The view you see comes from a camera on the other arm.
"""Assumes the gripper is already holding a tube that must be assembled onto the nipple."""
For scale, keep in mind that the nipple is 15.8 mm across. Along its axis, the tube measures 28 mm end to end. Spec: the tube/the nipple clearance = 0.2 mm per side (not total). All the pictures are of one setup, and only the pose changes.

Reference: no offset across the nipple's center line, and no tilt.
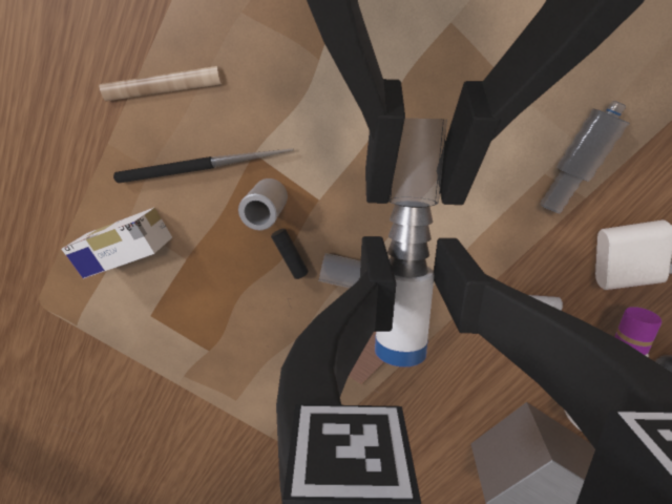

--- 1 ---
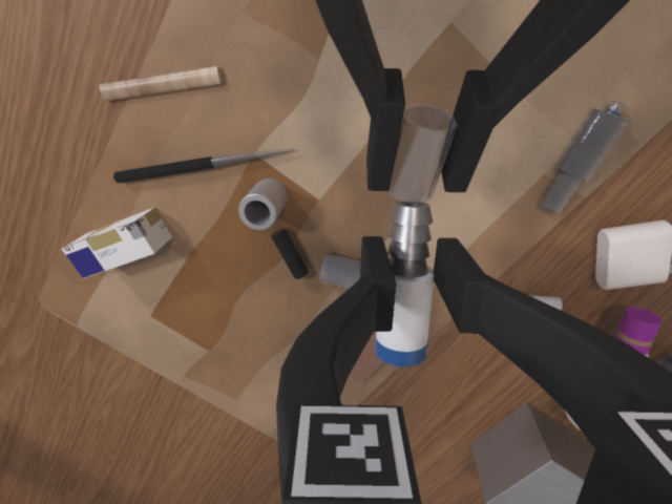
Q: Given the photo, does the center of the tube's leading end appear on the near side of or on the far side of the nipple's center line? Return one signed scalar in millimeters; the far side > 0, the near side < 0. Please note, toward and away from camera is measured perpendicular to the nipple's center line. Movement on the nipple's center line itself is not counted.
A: 7.3
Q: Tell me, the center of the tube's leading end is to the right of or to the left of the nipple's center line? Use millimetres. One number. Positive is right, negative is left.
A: -1.8
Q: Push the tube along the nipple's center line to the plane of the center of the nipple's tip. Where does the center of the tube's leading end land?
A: (407, 200)
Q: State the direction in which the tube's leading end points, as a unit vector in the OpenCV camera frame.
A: [-0.12, 0.70, 0.70]

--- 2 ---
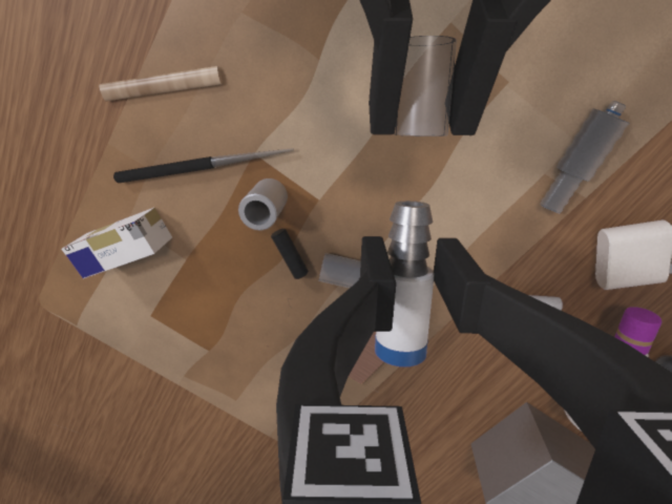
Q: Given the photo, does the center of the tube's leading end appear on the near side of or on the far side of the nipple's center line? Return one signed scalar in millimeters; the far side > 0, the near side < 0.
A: -2.1
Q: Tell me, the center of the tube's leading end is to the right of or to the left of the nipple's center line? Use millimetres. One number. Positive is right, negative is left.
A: 0.6
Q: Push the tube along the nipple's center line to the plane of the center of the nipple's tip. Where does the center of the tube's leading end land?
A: (413, 205)
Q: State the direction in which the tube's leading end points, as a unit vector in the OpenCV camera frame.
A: [-0.01, 0.95, 0.32]

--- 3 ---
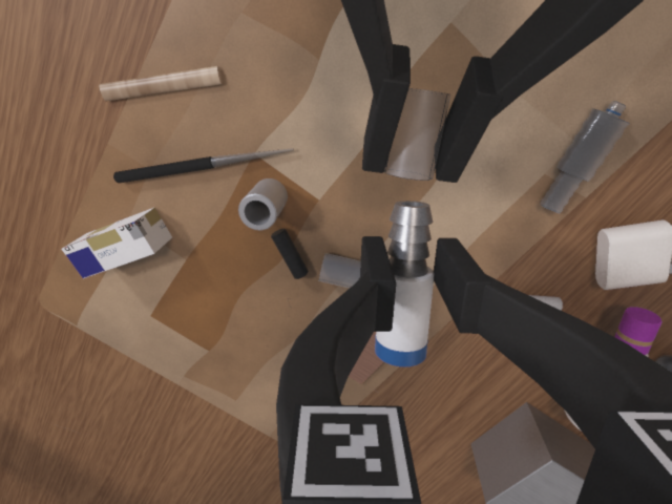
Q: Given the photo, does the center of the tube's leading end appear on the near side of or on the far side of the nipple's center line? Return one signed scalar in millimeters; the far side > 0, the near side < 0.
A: 3.6
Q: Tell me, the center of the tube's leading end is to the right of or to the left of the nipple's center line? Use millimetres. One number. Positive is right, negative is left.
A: -2.6
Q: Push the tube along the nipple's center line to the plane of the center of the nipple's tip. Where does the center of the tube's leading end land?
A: (405, 201)
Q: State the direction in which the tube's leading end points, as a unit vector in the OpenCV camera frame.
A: [-0.13, 0.93, 0.35]

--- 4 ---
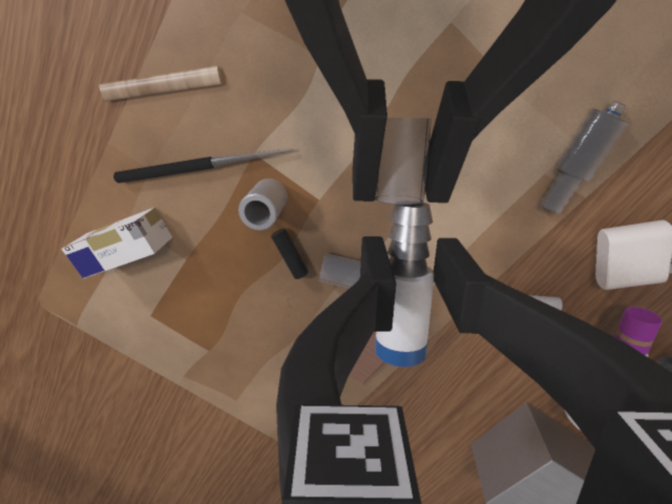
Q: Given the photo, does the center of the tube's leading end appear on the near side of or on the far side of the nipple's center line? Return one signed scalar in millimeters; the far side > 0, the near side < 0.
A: 1.8
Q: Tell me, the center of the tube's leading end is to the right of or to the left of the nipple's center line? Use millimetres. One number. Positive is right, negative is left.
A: -5.0
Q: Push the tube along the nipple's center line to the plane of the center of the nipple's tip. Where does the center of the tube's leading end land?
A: (398, 202)
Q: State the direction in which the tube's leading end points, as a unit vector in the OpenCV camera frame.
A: [-0.02, 0.95, 0.32]

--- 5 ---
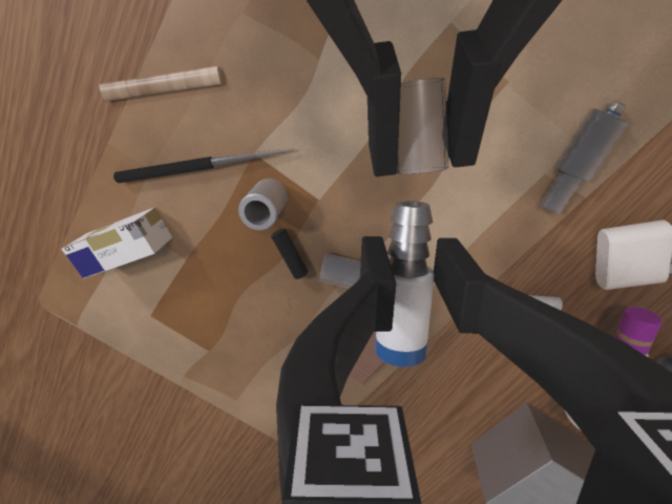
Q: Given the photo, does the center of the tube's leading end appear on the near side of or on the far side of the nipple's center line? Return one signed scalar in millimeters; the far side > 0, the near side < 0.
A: -1.0
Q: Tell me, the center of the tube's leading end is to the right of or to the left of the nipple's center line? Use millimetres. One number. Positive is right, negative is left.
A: 2.2
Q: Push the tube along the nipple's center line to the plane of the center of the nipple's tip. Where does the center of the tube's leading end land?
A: (418, 205)
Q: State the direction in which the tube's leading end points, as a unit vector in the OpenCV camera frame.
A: [0.12, 0.95, 0.28]

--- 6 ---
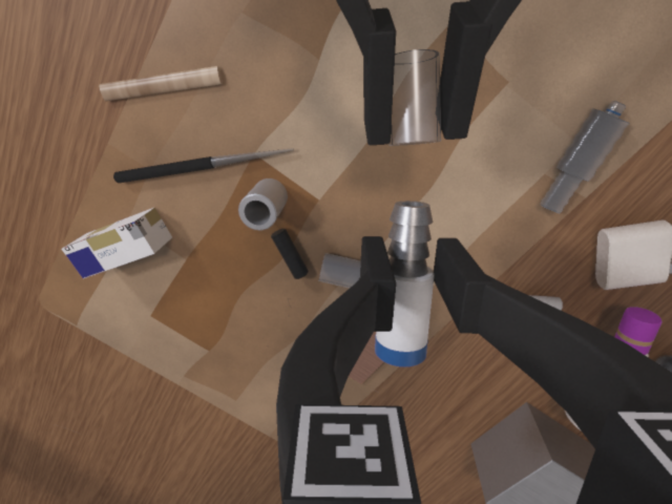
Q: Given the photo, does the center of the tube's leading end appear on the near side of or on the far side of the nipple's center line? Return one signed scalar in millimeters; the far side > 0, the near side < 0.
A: 4.3
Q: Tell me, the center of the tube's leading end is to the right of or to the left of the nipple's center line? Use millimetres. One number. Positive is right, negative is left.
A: -0.9
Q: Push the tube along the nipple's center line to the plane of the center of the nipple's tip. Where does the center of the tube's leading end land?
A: (410, 201)
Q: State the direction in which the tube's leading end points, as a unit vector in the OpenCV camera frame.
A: [0.07, 0.98, 0.20]

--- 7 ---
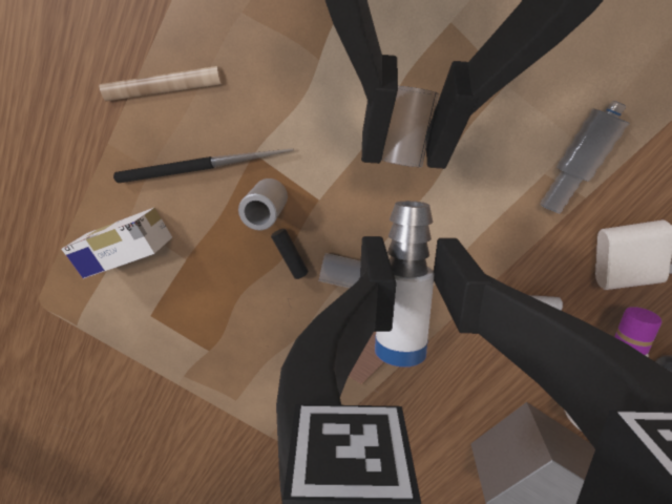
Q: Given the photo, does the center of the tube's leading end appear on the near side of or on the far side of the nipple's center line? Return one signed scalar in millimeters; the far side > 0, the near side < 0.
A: 26.0
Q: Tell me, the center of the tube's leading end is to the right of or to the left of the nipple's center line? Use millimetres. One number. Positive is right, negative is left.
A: -5.8
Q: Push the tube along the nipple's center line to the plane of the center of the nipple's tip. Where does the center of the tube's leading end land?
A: (398, 191)
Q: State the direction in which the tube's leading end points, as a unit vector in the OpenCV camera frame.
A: [-0.16, 0.94, 0.31]
